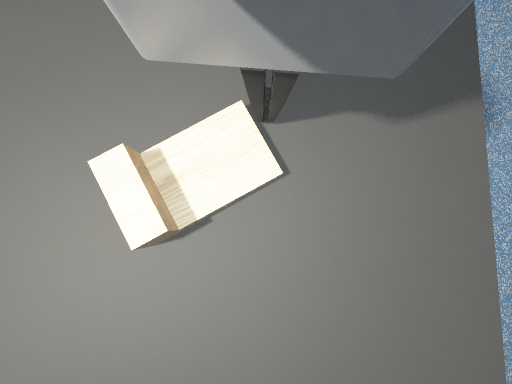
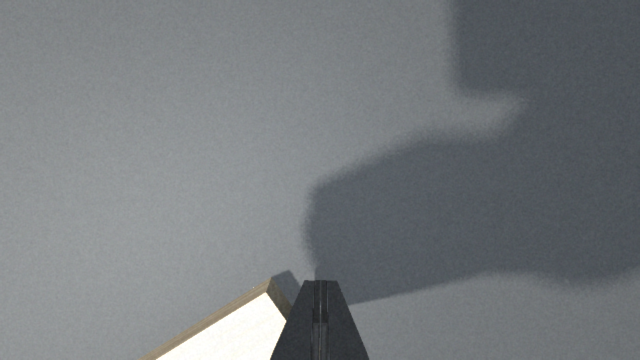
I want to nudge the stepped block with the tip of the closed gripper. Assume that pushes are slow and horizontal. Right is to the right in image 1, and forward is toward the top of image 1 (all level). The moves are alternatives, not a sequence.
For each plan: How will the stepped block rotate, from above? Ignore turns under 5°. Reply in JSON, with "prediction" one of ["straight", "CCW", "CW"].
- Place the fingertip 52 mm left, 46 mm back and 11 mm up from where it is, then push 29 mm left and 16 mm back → {"prediction": "straight"}
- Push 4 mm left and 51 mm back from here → {"prediction": "CW"}
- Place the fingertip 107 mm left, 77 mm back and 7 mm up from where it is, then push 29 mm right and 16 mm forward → {"prediction": "straight"}
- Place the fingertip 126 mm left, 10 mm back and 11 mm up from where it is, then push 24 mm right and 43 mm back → {"prediction": "CCW"}
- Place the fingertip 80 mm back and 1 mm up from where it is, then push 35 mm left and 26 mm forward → {"prediction": "CCW"}
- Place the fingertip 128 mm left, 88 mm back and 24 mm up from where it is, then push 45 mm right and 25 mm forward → {"prediction": "straight"}
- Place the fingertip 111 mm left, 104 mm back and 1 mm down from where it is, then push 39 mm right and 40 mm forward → {"prediction": "straight"}
